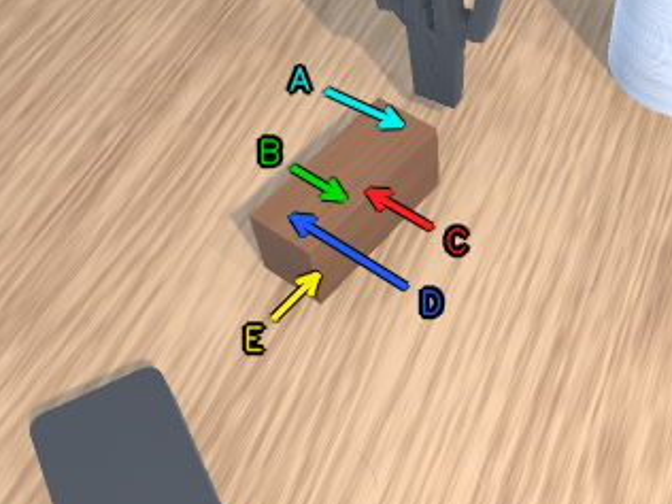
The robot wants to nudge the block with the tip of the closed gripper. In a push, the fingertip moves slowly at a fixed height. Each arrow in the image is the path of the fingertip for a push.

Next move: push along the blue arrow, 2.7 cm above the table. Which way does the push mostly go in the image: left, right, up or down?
left

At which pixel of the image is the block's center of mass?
[350, 198]

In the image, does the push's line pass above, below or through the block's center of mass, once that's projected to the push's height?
Below it

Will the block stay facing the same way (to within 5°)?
No
